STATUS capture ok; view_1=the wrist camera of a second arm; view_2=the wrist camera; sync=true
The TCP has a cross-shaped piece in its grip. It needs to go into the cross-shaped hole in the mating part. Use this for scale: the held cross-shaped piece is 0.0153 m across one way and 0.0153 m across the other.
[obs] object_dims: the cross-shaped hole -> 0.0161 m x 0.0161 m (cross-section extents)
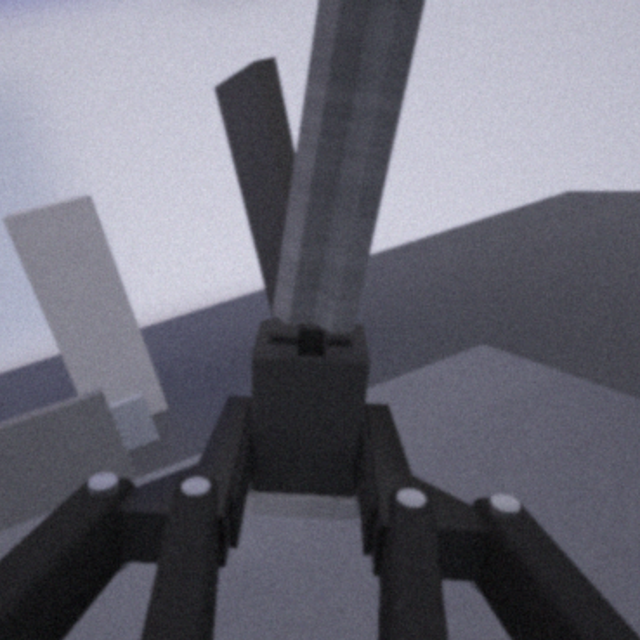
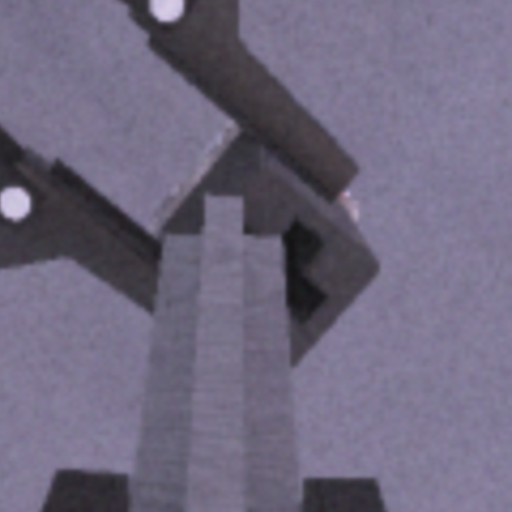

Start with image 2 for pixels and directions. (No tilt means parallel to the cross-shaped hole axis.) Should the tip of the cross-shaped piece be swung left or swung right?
It should be swung left.
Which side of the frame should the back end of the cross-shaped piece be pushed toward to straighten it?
Right
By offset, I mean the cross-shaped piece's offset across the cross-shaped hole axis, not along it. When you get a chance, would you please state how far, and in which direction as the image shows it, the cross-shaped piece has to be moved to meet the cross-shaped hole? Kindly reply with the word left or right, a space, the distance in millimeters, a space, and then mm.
right 5.5 mm
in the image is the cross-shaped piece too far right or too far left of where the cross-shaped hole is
too far left
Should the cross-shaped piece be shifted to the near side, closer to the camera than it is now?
No
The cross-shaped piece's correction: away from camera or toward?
Away from the camera.
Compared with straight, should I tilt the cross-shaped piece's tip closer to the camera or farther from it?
Farther from the camera.
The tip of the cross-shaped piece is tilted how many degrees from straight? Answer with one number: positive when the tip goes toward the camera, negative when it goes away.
+4°
